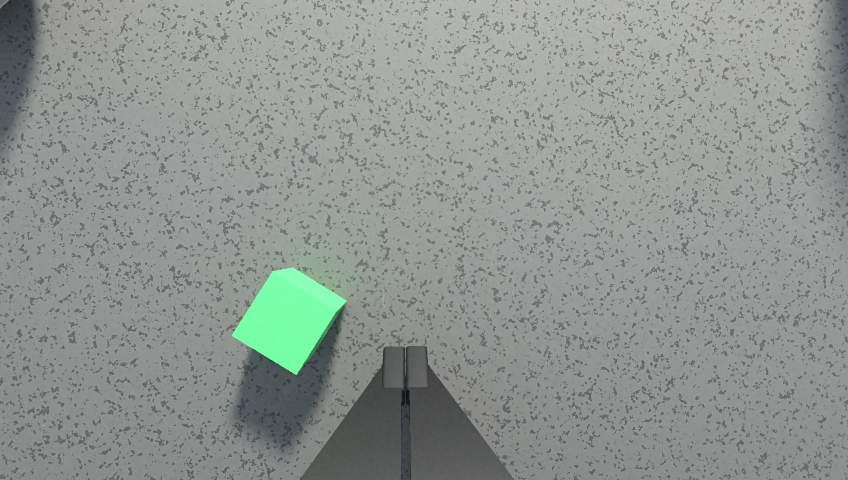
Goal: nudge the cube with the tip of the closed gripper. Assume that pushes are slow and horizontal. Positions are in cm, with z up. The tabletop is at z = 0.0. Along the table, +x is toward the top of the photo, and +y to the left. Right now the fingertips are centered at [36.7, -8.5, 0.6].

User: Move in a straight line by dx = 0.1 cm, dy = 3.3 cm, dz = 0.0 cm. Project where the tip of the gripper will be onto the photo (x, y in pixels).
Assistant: [304, 350]

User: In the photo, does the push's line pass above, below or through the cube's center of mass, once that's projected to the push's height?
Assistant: Below it

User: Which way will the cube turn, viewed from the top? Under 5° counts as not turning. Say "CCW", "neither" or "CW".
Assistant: CW
